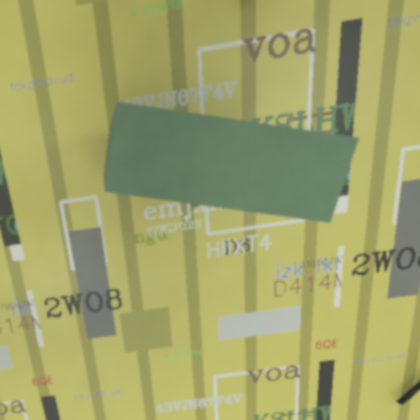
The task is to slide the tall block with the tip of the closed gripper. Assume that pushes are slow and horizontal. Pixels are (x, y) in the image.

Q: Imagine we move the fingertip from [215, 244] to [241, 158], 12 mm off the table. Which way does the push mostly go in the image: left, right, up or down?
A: up

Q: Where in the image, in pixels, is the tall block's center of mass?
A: [190, 163]

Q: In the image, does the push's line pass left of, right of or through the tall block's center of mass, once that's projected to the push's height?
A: Right of it

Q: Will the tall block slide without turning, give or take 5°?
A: No.
